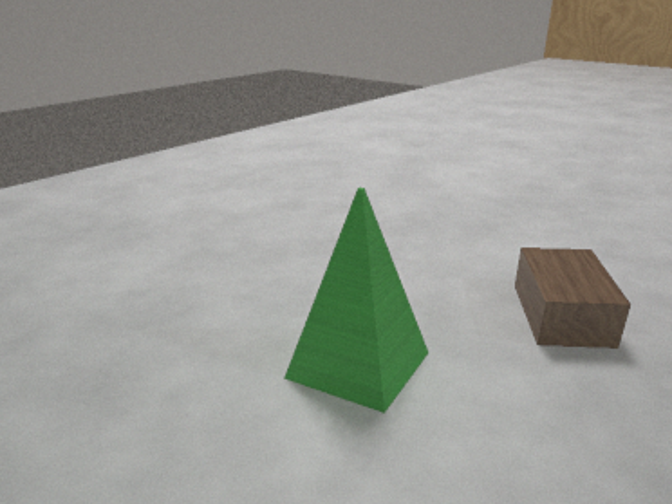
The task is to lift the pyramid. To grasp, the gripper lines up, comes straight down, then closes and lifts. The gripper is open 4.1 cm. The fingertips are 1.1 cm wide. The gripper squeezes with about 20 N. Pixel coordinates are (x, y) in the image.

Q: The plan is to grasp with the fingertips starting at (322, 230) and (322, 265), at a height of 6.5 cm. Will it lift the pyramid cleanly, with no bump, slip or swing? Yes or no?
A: No
